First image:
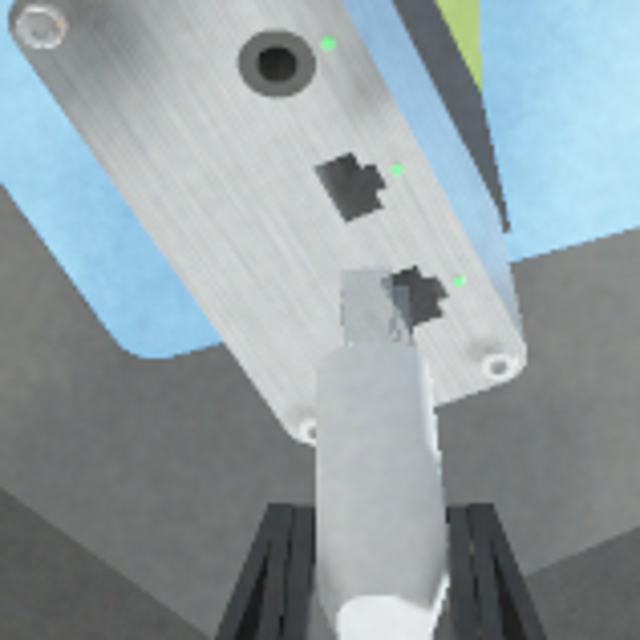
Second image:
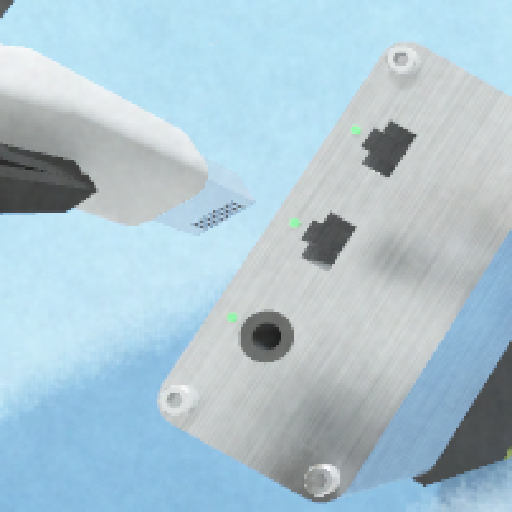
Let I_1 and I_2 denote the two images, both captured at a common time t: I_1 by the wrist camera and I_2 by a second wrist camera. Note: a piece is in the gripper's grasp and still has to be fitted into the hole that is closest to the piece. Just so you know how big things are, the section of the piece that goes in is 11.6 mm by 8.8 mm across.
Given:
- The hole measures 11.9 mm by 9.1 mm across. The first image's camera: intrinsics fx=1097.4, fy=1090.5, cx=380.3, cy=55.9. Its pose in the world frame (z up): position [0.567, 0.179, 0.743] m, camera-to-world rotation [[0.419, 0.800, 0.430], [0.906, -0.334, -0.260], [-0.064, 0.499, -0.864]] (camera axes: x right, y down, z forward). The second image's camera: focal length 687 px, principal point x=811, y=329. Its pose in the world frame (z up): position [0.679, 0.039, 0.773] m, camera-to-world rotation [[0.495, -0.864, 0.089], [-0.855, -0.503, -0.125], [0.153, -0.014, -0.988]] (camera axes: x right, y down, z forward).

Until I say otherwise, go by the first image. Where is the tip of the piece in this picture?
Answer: x=367, y=298

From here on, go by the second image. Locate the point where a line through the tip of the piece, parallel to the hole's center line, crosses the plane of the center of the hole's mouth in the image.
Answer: x=317, y=235

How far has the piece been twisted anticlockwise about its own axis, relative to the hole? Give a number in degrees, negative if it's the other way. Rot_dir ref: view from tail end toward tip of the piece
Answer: -25

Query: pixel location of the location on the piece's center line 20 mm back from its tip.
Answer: x=124, y=164

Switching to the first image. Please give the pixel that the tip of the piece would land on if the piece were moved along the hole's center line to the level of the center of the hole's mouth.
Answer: x=365, y=181

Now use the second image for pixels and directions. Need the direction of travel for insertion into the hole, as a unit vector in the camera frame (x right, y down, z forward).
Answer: [-0.07, 0.06, 1.00]

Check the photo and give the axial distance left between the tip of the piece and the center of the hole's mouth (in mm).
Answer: 28.2

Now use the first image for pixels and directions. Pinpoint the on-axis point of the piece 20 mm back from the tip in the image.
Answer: x=374, y=419

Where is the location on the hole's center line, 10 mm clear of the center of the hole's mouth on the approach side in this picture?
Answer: x=348, y=225

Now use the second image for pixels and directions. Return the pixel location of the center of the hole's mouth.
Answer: x=329, y=241

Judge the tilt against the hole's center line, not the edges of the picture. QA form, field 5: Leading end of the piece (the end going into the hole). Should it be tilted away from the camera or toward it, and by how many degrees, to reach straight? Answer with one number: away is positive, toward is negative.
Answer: -2°

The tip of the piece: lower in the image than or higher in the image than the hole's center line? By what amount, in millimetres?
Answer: 0.6 mm higher

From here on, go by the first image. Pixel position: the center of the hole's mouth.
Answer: x=348, y=188

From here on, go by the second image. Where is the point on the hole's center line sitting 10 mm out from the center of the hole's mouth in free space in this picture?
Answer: x=299, y=232

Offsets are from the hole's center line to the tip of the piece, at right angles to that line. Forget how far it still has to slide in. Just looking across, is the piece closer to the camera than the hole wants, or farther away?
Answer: farther away

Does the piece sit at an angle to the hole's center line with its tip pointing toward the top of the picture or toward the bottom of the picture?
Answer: down

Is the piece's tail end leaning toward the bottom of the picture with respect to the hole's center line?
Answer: no

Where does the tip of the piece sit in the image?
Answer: x=218, y=204

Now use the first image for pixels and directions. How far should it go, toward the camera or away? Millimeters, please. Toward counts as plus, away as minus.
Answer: -1.3 mm

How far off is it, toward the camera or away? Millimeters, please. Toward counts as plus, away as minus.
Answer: +1.3 mm
